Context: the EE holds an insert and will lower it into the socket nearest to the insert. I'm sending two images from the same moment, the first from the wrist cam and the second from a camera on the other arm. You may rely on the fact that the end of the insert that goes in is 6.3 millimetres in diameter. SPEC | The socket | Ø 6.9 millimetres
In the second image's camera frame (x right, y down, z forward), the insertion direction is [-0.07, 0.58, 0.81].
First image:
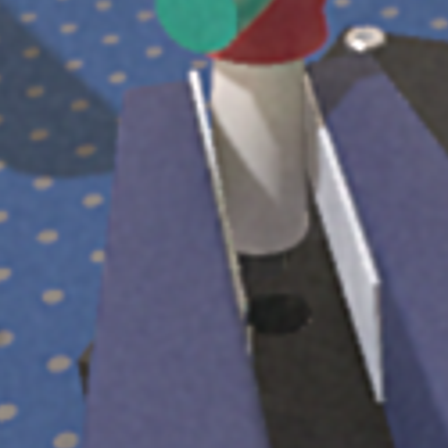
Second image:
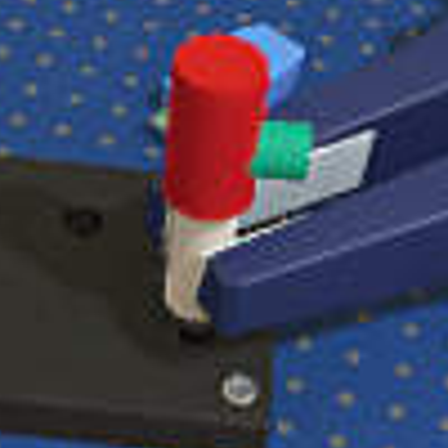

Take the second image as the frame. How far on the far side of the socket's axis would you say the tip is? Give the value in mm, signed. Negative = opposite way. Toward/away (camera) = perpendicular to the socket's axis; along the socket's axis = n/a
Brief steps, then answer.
The second image: tip at x=195, y=317, socket at x=196, y=327
The first image: tip at x=257, y=262, socket at x=278, y=311
Let g be the gap along the axis, d the offset away from the second image's camera, and s the offset to the right in the second image
s ≈ -0.4 mm
In the second image it looks 1.5 mm out along the axis: 0.61 g + 0.79 d = 1.5
In the first image it looks 5.2 mm out along the axis: 0.78 g - 0.35 d - 0.52 s = 5.2
Solving: g = 5.4 mm, d = -2.3 mm
Answer: -2.3
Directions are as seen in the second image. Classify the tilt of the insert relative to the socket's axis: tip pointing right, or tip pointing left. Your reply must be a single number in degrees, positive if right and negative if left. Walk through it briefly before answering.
Tip at x=195, y=317
50 mm back along its center line: x=221, y=63
If it were straight, that would be at x=239, y=85
The difference has a component of 22.3 px left
At about 7.67 px/mm, that's 22.3 / 7.67 = 2.9 mm
Its rear end leans asin(2.9 / 50) = 3° that way, so its tip points right
Answer: +3
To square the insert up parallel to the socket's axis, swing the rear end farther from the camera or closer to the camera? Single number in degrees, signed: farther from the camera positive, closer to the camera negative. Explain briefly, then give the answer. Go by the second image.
Tip at x=195, y=317
50 mm back along its center line: x=221, y=63
If it were straight, that would be at x=239, y=85
The difference has a component of 19.5 px farther from the camera
At about 5.09 px/mm, that's 19.5 / 5.09 = 3.8 mm
Its rear end leans asin(3.8 / 50) = 4° that way, so its tip points closer to the camera
Answer: -4
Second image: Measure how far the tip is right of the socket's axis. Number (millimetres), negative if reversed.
-0.4
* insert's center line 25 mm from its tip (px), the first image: x=258, y=53
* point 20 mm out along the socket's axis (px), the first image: x=261, y=152
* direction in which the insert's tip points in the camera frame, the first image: [0.00, 0.88, 0.47]
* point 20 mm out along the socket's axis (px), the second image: x=211, y=247
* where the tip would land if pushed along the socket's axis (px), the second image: x=191, y=337
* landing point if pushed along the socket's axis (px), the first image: x=262, y=303
